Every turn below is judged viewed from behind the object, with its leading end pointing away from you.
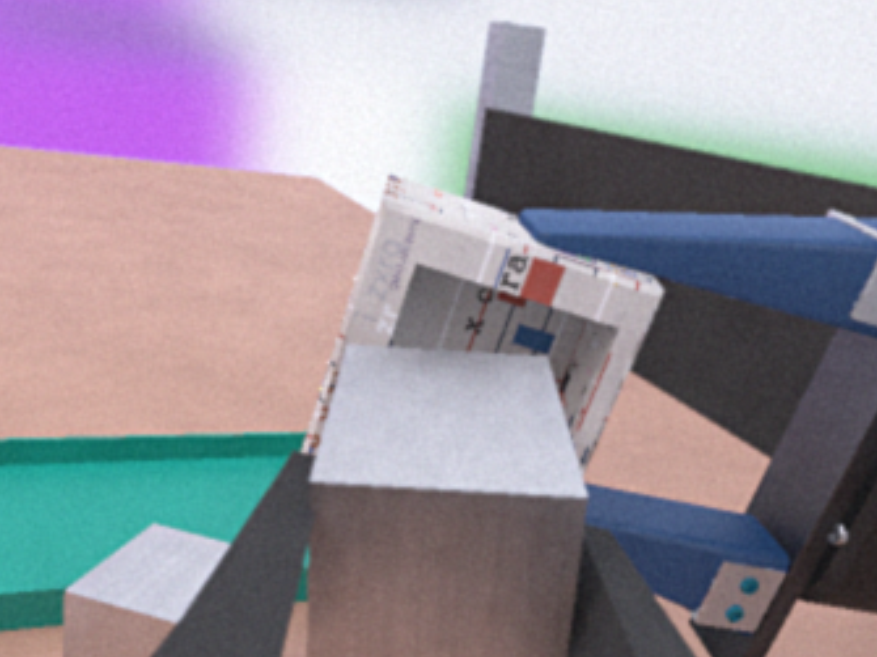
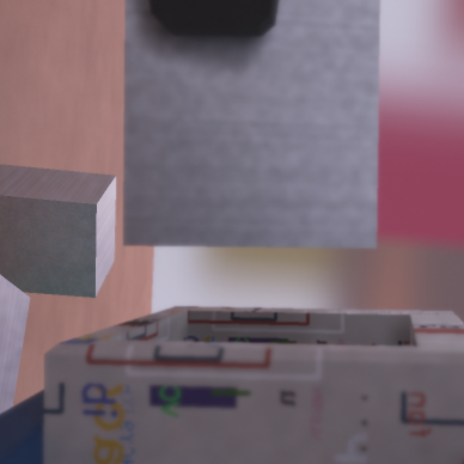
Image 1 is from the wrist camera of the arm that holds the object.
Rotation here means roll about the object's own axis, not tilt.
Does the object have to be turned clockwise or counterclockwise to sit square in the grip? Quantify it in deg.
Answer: Clockwise, 12 deg
